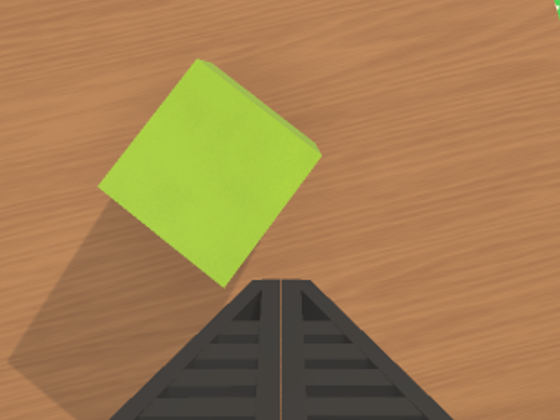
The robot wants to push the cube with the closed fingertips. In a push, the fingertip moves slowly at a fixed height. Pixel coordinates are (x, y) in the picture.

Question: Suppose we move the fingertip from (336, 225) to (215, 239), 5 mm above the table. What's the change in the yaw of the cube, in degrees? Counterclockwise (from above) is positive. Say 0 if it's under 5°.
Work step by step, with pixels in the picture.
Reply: In the picture, it goes mostly left.
The center of mass is at (217, 162). Projected to the push's height, it's at (221, 156).
The push's line passes below the center of mass.
Pushing left, below the center of mass, turns it clockwise.
Answer: -28
